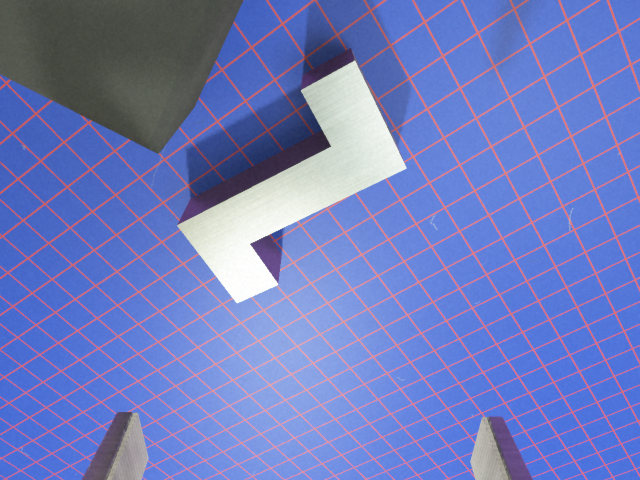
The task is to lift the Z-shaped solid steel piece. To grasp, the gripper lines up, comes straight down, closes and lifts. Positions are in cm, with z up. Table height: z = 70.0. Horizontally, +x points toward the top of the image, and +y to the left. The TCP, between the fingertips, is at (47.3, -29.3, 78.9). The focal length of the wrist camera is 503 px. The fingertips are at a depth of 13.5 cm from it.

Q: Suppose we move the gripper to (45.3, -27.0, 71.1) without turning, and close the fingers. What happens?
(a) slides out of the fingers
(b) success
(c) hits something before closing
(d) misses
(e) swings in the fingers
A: d
